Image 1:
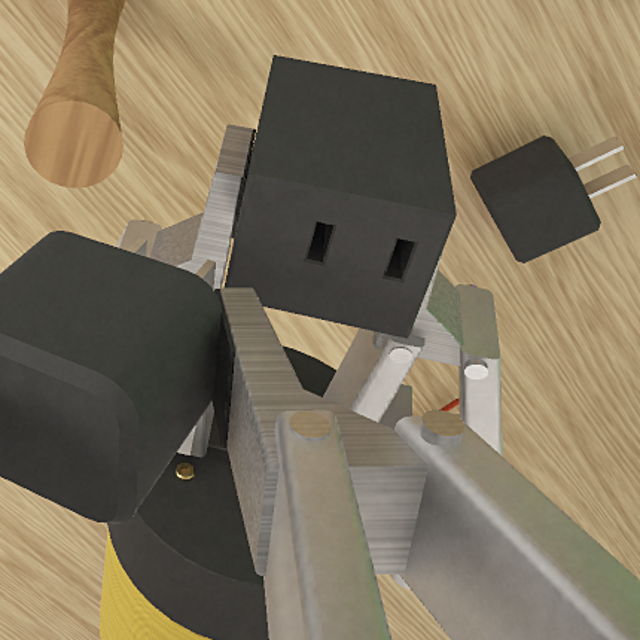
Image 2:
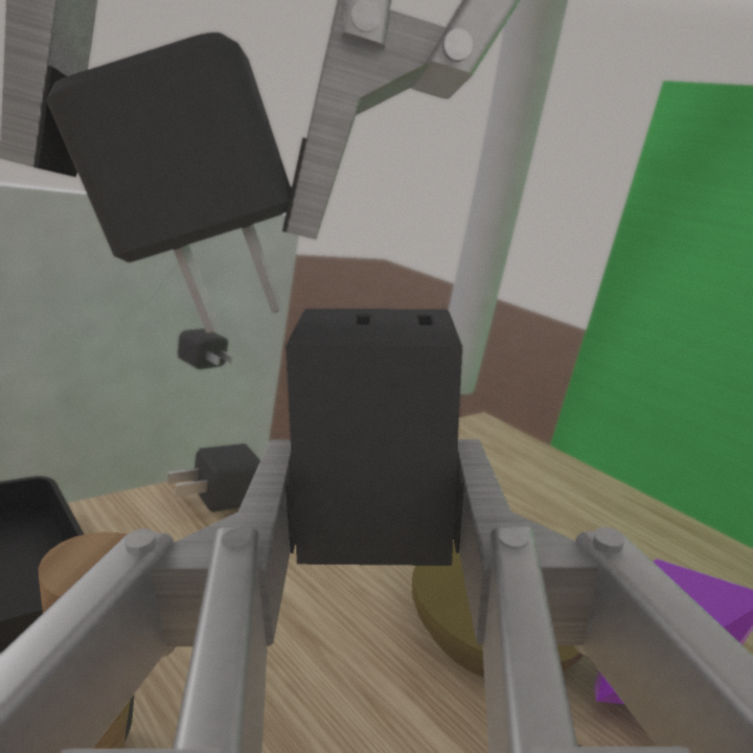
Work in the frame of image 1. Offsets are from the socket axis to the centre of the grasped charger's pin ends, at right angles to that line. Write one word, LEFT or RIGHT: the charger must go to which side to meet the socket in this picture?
RIGHT
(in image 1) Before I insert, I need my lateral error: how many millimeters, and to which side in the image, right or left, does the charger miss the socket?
28.9 mm, left
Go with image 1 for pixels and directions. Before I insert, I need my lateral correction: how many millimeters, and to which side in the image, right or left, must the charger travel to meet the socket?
28.9 mm, right
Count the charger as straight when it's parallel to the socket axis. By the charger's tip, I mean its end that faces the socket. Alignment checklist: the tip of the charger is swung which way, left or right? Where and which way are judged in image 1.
right
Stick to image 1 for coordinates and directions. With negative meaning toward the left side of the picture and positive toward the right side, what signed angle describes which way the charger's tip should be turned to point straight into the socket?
-17°
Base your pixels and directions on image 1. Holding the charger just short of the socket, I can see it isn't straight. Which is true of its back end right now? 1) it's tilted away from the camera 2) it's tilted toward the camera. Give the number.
2
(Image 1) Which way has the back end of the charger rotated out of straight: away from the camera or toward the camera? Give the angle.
Toward the camera, 2°
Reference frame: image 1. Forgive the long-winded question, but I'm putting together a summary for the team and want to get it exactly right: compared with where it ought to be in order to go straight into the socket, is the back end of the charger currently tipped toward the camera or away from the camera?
Toward
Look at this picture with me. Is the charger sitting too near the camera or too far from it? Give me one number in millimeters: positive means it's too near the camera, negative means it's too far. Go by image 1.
-6.4 mm
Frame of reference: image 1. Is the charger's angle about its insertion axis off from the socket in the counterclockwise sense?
Yes.
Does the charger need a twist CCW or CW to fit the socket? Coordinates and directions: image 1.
It needs a 6° twist CW.
